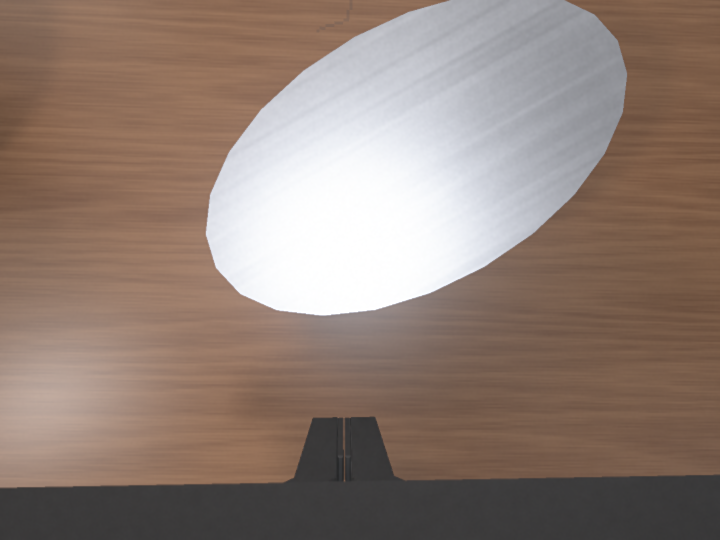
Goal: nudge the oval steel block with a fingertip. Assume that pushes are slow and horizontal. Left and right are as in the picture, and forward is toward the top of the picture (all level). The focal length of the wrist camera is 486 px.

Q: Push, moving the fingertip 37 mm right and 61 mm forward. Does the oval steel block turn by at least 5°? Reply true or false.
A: true
